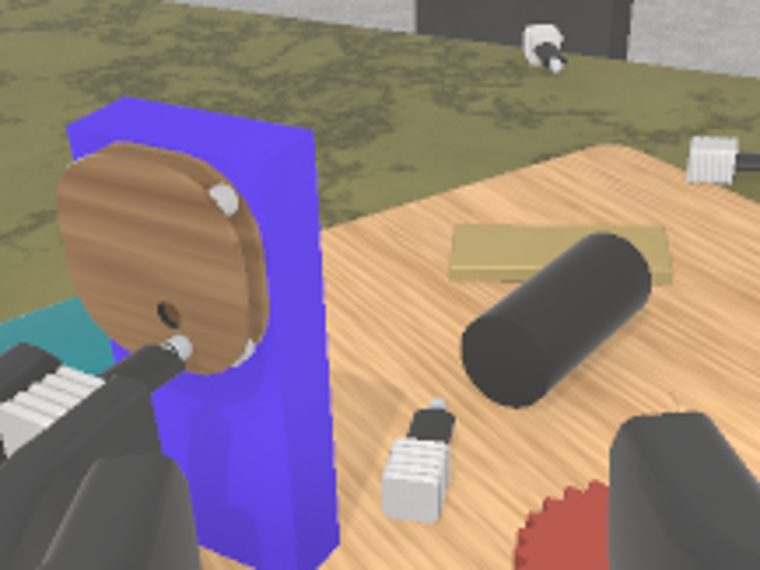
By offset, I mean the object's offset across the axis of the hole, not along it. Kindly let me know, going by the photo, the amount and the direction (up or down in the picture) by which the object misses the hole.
Down, 5.4 mm
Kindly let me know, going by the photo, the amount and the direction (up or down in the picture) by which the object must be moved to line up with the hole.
Up, 5.4 mm
